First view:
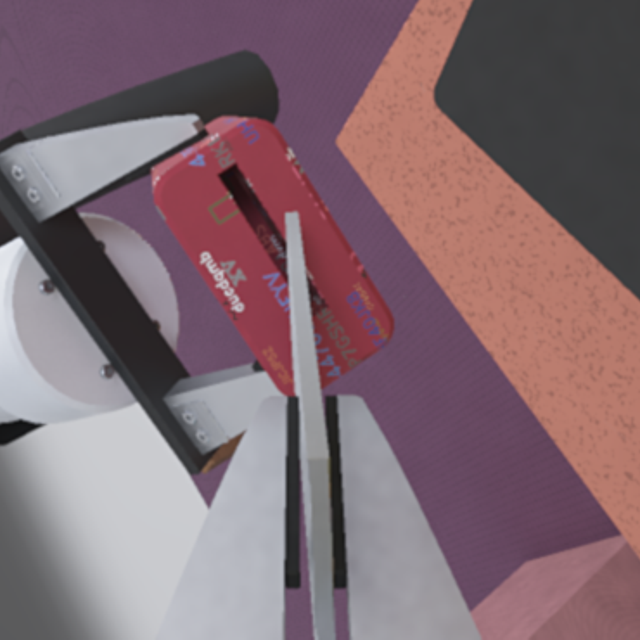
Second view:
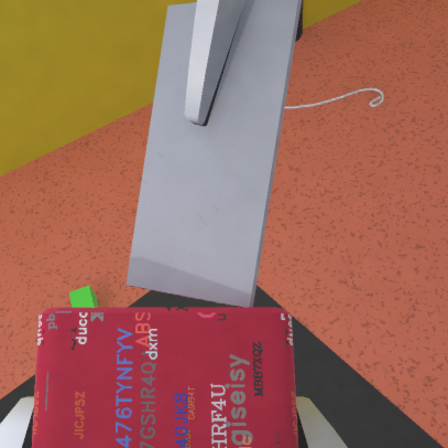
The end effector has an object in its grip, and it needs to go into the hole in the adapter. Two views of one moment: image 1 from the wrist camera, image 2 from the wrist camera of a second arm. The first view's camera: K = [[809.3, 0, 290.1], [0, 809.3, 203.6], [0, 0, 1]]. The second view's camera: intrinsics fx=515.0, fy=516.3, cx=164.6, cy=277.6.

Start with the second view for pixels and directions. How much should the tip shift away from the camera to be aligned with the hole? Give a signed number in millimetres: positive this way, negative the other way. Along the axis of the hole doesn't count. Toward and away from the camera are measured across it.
2.0

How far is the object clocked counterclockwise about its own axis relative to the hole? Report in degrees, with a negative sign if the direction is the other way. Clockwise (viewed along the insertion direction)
-28

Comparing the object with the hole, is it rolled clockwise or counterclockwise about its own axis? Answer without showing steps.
Clockwise

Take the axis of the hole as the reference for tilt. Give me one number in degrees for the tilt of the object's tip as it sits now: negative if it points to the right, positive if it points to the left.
+9°

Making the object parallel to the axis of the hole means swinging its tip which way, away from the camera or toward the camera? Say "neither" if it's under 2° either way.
Toward

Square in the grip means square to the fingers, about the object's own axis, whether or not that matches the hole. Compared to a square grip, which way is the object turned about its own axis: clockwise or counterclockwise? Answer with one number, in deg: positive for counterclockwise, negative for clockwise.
1
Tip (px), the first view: (295, 289)
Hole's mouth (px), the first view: (273, 242)
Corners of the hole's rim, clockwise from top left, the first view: (217, 175), (236, 163), (327, 307), (310, 318)
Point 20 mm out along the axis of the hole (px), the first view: (288, 257)
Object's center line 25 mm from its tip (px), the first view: (300, 346)
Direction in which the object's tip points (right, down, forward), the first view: [-0.04, -0.37, 0.93]
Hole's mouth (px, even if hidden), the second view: (147, 316)
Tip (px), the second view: (185, 296)
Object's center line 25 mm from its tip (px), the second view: (199, 209)
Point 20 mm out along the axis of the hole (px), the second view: (147, 249)
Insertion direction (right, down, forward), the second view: [0.00, 0.98, -0.22]
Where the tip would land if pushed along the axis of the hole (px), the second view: (185, 315)
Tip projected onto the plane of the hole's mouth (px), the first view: (291, 284)

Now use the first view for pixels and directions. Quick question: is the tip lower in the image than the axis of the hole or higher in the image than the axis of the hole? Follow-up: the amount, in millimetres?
10.4 mm lower

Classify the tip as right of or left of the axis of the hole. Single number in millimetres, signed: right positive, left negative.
4.2

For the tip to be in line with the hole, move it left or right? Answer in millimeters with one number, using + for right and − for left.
-4.2
